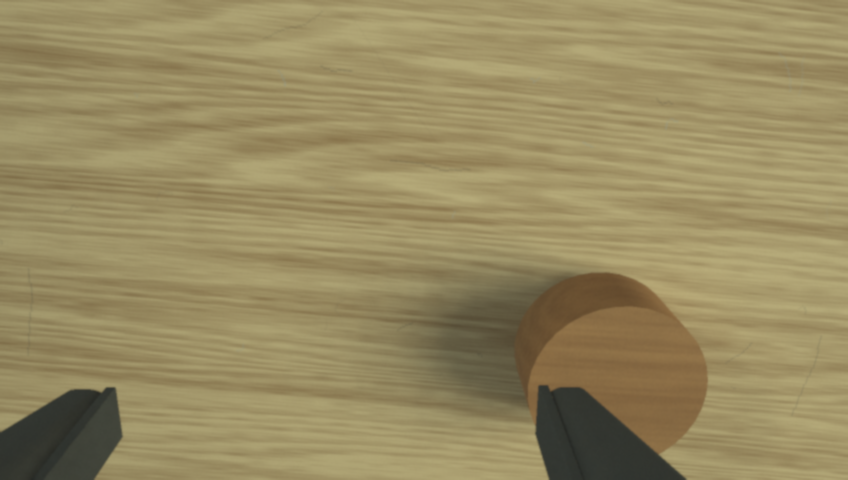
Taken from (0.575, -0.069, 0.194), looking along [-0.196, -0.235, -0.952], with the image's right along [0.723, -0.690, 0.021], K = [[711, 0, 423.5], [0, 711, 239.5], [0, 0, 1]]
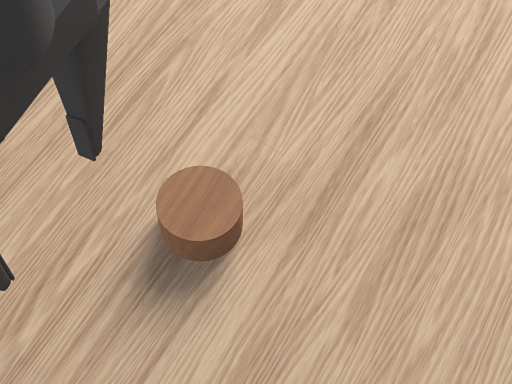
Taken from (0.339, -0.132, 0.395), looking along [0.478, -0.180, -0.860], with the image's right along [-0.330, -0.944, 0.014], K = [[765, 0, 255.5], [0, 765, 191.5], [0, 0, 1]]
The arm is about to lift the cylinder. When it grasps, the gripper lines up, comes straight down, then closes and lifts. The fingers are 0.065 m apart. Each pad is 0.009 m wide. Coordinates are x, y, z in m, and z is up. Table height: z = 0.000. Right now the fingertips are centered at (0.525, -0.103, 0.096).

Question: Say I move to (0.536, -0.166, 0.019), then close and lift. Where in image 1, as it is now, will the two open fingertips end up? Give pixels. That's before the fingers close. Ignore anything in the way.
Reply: (434, 380) and (667, 379)

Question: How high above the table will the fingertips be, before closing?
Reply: 0.019 m

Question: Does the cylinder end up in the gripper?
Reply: No
